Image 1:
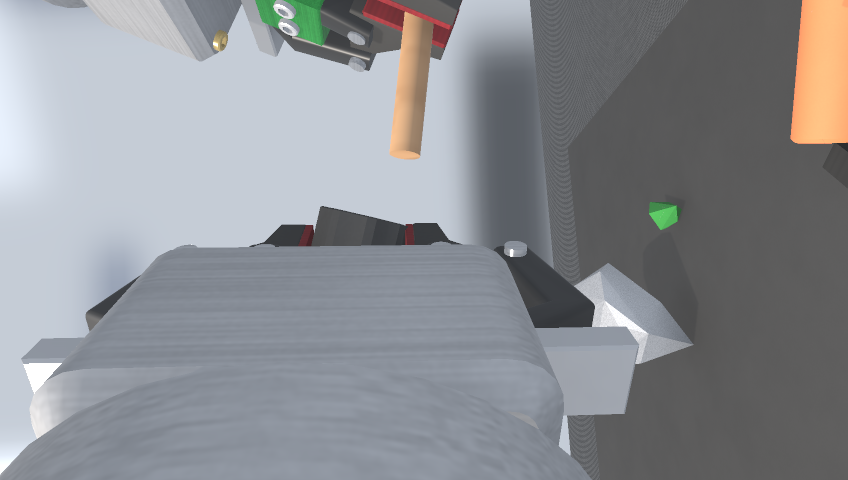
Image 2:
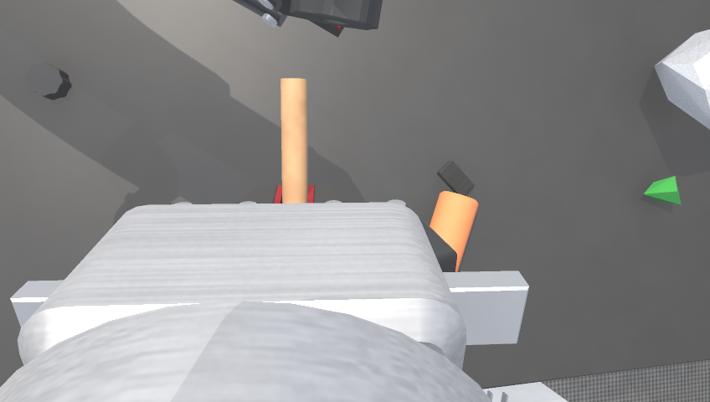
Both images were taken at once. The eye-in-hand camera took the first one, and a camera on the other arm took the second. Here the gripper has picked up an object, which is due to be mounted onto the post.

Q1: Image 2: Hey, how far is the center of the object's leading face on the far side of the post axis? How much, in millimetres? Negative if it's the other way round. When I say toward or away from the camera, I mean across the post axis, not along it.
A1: -7.1
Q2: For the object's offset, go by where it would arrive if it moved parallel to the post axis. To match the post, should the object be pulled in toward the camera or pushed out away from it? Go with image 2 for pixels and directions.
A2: Pushed out
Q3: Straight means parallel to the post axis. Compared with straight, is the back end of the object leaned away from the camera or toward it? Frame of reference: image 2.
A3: Toward the camera
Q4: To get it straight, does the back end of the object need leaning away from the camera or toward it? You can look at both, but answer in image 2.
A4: Away from the camera
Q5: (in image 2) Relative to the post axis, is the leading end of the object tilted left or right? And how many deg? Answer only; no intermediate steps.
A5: 8.0° left
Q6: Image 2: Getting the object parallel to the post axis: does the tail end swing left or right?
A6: Left
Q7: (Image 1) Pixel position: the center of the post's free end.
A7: [404, 155]
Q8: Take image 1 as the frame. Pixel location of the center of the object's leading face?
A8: [365, 216]
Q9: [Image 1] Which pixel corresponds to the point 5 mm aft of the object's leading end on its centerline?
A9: [360, 237]
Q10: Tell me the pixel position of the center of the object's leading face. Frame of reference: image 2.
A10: [333, 21]
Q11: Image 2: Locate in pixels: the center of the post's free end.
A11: [293, 79]
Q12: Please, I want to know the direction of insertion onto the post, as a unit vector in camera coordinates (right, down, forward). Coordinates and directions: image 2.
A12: [-0.01, 0.98, 0.18]
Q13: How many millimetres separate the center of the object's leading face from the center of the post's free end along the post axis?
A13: 12.7 mm
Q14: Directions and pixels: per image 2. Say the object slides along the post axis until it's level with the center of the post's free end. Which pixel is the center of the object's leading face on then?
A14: [333, 77]
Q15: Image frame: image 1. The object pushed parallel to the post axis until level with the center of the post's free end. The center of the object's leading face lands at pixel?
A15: [371, 162]
